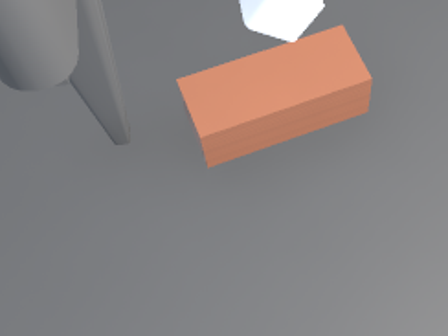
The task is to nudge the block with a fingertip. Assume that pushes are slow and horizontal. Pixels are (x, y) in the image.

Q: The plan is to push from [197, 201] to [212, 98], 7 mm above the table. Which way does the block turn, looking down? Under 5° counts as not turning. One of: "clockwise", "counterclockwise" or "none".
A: clockwise
